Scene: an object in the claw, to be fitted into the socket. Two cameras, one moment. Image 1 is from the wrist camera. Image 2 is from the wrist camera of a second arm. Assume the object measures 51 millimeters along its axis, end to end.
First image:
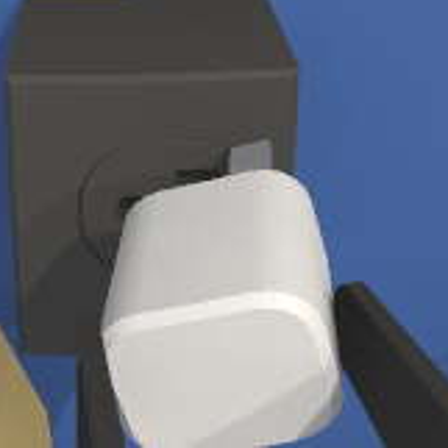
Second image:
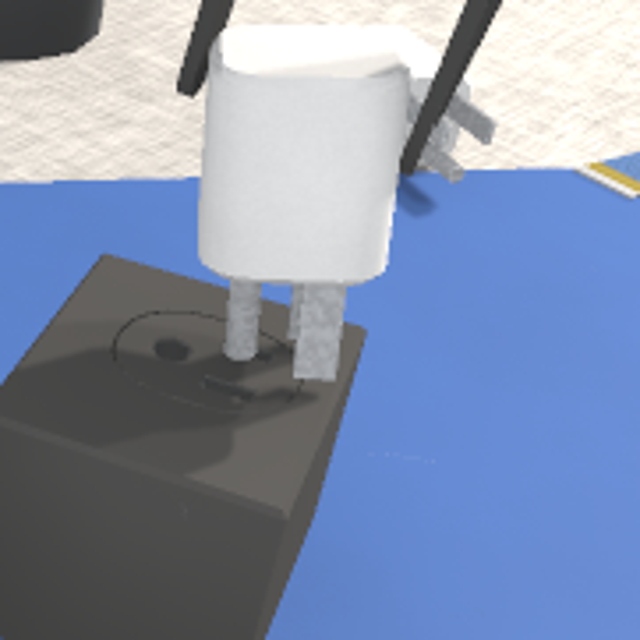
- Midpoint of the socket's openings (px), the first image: [168, 210]
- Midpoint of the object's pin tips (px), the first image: [229, 185]
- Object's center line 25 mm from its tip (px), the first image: [226, 270]
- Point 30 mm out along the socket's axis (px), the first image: [179, 318]
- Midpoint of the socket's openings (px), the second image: [207, 359]
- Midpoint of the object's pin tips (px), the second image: [277, 356]
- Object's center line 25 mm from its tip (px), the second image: [291, 214]
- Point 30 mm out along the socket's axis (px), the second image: [244, 192]
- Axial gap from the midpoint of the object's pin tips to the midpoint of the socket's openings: 1 mm
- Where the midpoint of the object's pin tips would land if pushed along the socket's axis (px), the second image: [276, 362]
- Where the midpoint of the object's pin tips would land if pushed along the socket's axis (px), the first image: [229, 182]
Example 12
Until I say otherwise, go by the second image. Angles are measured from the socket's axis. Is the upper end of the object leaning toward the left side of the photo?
Yes
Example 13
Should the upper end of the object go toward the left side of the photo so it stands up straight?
No
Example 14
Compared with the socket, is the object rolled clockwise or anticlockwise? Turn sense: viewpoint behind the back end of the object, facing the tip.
Anticlockwise
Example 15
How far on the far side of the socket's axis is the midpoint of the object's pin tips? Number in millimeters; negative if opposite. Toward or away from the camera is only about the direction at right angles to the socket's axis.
4
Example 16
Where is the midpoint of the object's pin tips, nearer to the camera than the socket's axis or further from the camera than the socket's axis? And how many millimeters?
4 mm further
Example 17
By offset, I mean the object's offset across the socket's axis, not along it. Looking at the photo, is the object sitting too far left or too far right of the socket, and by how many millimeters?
Too far right, 11 mm
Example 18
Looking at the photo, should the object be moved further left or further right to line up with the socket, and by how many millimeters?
Further left, 11 mm
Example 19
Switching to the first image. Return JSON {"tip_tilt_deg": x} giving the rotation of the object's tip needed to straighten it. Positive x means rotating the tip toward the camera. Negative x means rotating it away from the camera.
{"tip_tilt_deg": 2}
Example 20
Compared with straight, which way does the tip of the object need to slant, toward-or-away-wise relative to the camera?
Toward the camera
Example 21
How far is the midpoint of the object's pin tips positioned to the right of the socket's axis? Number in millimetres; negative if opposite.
11
